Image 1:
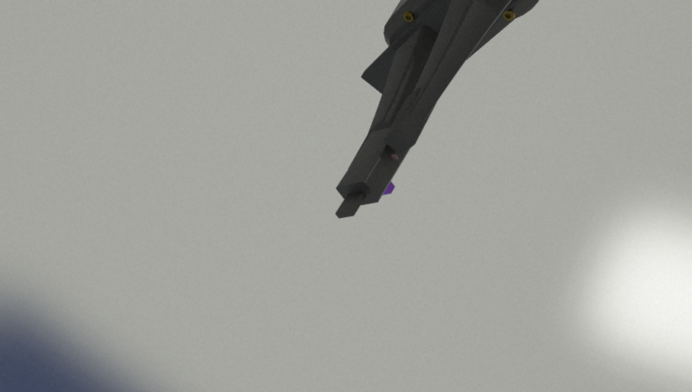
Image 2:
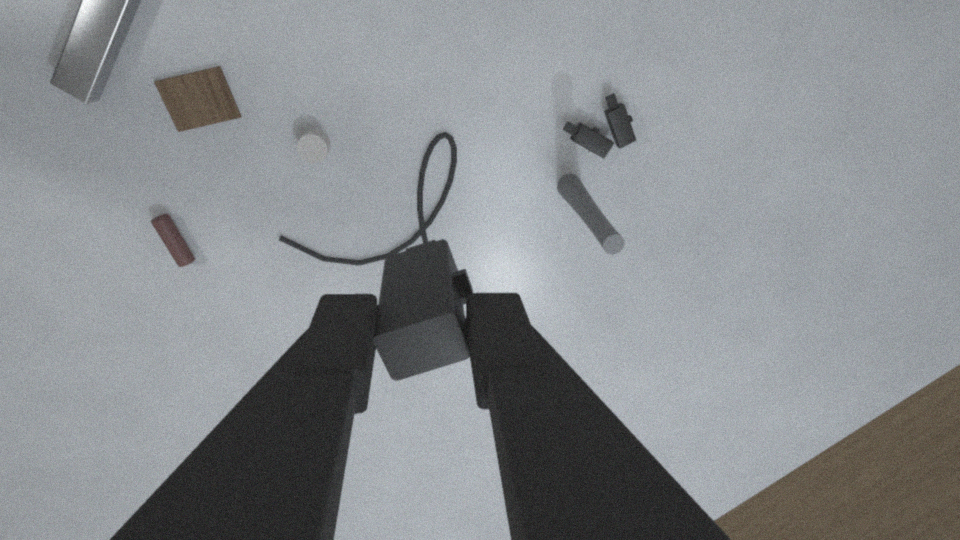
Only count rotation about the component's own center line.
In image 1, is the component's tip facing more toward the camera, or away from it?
toward
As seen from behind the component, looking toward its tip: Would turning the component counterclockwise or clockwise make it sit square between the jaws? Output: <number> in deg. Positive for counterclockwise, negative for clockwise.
-20
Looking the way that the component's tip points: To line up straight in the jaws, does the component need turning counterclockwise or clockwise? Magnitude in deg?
20 degrees clockwise
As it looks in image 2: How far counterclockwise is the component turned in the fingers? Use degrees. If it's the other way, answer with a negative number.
20
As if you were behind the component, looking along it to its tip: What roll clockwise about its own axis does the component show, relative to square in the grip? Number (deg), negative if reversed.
-20
